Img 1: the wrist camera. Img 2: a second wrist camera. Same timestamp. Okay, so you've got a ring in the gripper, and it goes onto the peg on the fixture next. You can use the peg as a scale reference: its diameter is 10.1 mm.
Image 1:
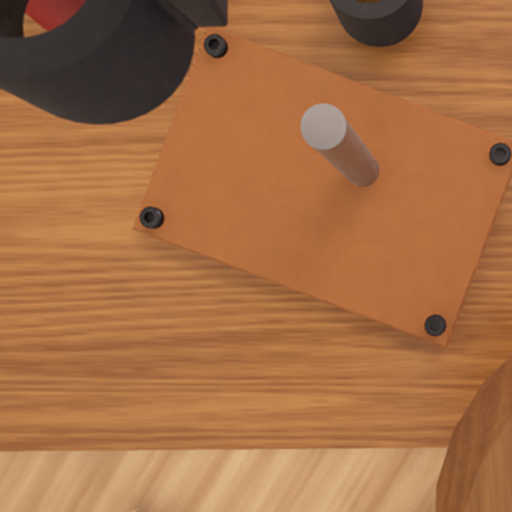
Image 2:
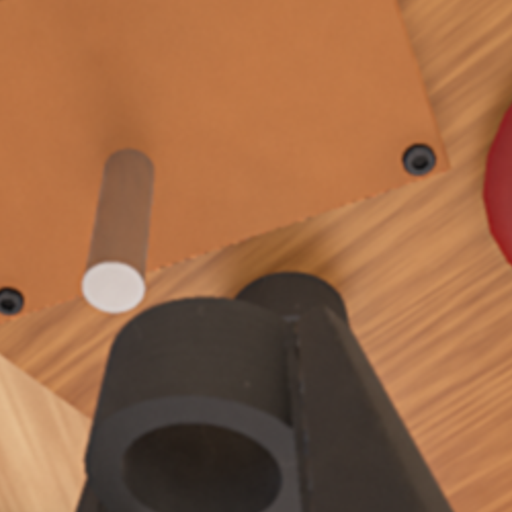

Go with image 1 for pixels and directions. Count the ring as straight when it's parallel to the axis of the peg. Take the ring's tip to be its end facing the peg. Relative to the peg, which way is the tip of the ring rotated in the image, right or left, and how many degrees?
Left, 8 degrees
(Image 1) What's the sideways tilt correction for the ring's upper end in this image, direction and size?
Left, 8°
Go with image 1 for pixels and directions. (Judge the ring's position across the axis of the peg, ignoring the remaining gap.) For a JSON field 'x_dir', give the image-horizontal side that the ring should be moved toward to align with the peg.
right
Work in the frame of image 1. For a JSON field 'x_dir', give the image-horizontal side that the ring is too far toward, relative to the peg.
left
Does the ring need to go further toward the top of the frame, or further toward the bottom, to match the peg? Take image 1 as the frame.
Further toward the bottom
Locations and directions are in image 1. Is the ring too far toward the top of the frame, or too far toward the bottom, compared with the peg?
Too far toward the top
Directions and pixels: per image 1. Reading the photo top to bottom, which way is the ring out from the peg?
Toward the top
